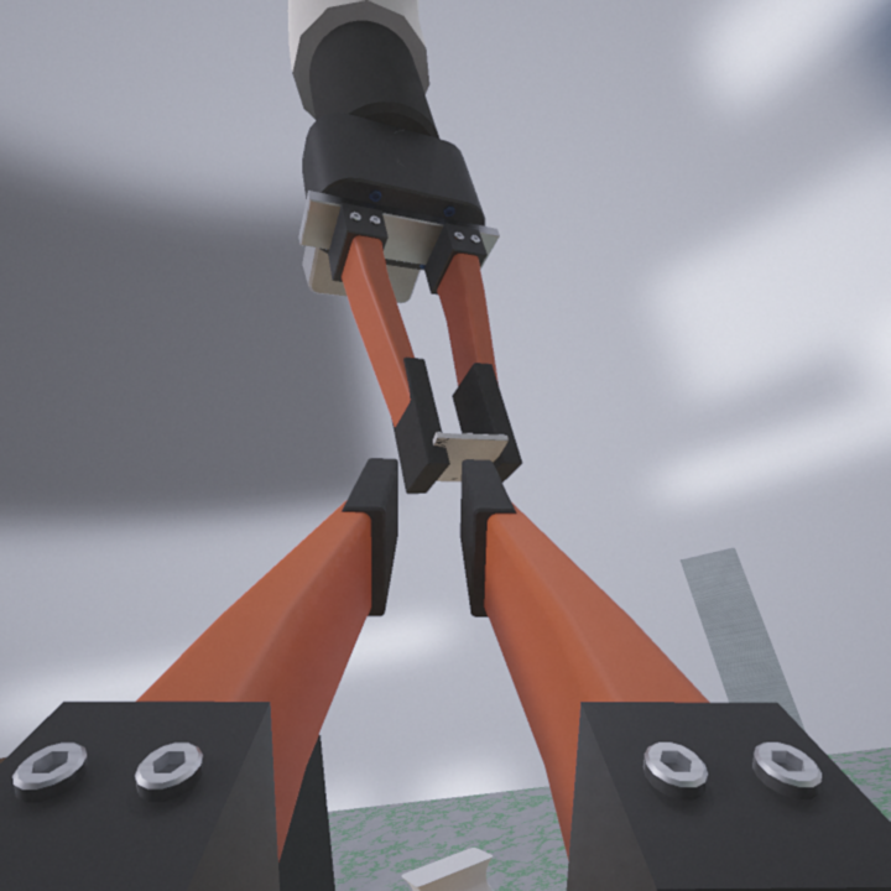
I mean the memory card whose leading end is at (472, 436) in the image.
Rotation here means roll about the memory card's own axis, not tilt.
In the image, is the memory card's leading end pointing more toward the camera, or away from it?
toward

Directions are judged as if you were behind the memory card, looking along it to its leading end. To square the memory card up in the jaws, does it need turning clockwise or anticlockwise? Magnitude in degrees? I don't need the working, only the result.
8° clockwise

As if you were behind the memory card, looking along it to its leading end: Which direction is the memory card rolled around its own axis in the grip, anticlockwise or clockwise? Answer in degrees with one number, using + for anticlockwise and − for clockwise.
8
